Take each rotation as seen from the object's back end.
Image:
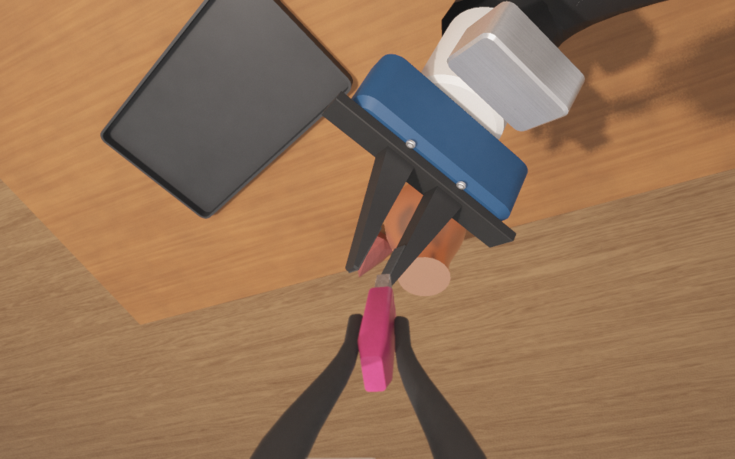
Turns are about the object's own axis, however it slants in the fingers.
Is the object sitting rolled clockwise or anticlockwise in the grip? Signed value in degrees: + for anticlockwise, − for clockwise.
10

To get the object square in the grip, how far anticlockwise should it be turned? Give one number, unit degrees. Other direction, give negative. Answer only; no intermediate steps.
-10
